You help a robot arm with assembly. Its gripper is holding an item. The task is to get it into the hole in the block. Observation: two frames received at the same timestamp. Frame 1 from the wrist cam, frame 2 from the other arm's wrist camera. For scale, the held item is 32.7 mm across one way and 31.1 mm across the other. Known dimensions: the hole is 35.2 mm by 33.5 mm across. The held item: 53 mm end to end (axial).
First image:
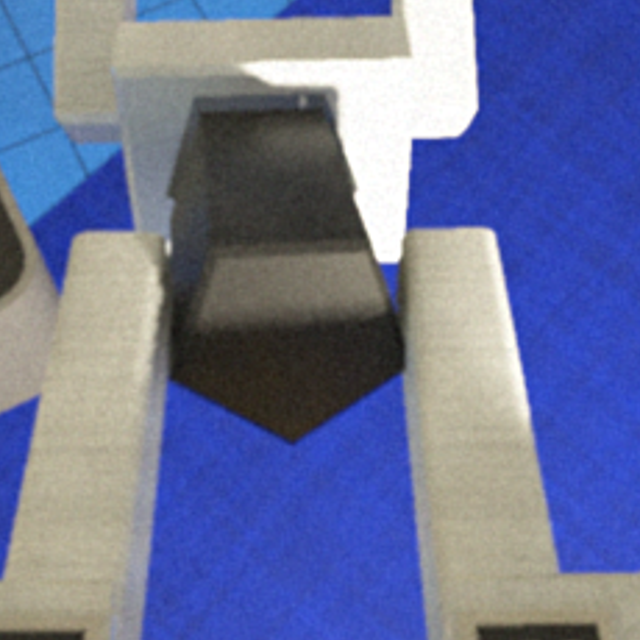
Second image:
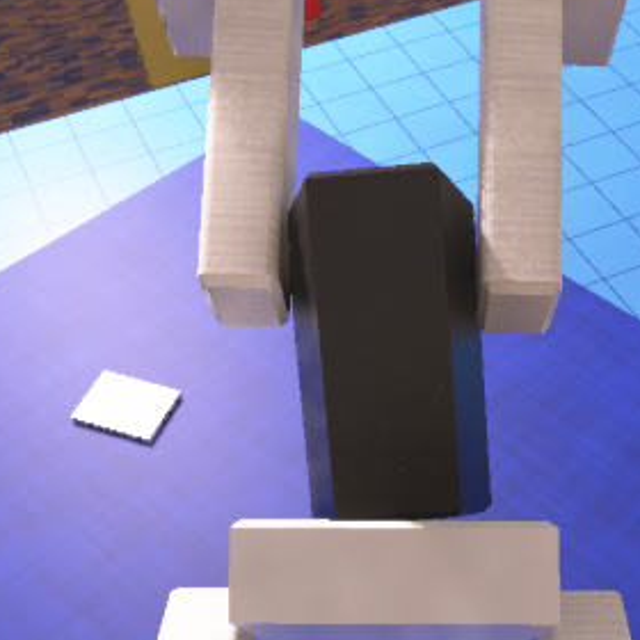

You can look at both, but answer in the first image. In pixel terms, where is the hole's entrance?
(262, 167)
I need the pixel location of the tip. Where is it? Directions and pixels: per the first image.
(262, 184)
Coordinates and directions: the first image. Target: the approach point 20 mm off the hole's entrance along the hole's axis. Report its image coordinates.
(262, 241)
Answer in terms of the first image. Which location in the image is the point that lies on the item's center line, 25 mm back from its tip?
(274, 247)
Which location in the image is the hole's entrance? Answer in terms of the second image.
(401, 543)
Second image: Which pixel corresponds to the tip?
(401, 519)
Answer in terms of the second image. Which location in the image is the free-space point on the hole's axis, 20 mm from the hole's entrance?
(401, 432)
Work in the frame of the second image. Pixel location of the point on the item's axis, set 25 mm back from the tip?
(389, 371)
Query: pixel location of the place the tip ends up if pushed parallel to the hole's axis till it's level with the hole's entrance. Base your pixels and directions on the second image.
(401, 544)
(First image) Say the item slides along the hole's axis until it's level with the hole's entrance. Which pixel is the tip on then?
(262, 168)
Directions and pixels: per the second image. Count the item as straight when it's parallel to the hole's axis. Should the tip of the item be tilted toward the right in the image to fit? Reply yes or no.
no
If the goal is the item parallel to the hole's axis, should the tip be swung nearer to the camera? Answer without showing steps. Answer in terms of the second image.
Yes
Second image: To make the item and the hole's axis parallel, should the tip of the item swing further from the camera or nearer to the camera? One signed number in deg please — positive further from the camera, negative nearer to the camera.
-14
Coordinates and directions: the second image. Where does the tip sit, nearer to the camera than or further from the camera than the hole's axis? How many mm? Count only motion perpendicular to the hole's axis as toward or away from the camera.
0.3 mm further
